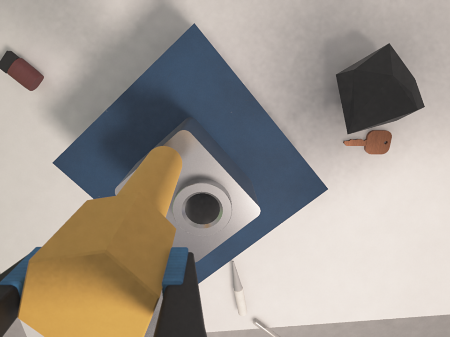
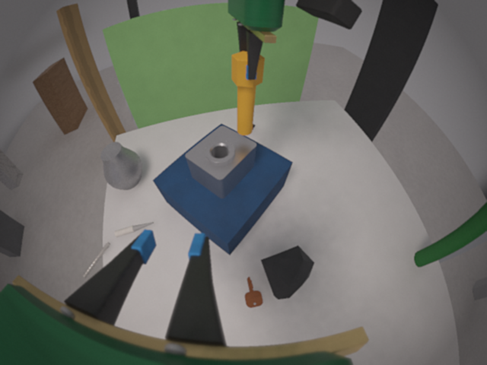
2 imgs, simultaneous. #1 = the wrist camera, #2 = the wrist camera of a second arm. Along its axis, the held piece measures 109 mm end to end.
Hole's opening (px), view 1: (202, 210)
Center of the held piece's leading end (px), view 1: (164, 163)
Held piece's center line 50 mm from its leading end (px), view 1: (144, 200)
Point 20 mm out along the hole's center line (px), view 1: (200, 225)
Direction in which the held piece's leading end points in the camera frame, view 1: [-0.03, -0.34, 0.94]
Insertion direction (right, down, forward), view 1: [-0.02, -0.34, 0.94]
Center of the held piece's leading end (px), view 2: (244, 130)
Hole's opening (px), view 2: (219, 150)
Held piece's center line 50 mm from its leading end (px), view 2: (246, 100)
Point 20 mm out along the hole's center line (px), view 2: (218, 140)
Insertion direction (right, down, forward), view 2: [-0.03, 0.55, 0.84]
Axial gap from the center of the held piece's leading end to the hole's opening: 12.1 mm
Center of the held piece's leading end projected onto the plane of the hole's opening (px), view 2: (244, 136)
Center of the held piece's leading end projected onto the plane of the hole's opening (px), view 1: (167, 157)

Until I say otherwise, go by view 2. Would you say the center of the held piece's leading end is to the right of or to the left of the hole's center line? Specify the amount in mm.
Right, 34.6 mm

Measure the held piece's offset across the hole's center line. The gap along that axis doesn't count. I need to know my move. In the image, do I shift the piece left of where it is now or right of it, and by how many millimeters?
Left of it, 34.6 mm

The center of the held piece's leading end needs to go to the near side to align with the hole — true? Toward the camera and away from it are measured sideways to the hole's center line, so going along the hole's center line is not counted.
Yes

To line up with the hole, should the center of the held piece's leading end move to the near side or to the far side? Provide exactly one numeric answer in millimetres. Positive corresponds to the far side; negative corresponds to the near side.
-26.7

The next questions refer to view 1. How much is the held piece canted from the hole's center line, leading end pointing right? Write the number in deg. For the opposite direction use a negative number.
0
